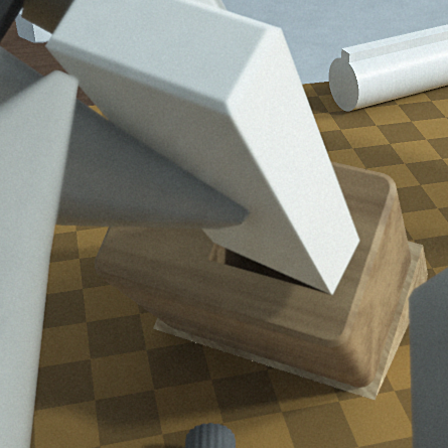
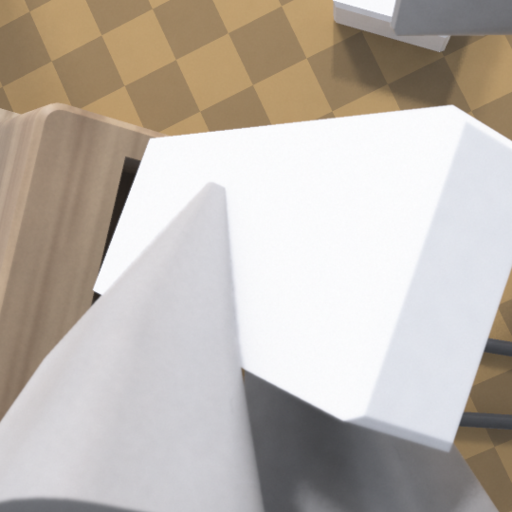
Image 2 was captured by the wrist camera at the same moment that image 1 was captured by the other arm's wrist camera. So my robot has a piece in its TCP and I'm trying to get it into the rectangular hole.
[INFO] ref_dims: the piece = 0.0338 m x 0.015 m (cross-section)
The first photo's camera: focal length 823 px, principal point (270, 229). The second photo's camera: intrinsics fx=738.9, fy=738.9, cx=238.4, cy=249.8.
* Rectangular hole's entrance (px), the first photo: (277, 249)
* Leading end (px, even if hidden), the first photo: (285, 243)
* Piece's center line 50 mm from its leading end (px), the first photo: (232, 156)
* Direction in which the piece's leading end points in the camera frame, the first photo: [0.22, 0.35, 0.91]
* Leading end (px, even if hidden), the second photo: (151, 226)
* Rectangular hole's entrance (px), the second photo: (140, 239)
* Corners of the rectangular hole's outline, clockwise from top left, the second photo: (125, 156), (188, 173), (154, 319), (90, 308)
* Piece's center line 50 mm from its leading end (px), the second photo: (263, 247)
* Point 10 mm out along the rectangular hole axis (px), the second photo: (156, 243)
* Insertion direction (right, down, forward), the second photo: [-0.45, -0.10, 0.89]
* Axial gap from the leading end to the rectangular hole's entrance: 6.1 mm
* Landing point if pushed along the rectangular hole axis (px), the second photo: (141, 224)
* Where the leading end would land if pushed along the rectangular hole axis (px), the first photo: (290, 251)
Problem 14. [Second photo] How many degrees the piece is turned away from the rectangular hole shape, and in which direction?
8° clockwise
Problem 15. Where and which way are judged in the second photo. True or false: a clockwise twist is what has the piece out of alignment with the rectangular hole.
True
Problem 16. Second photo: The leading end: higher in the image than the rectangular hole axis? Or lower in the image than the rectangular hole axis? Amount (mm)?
Higher, 3.5 mm
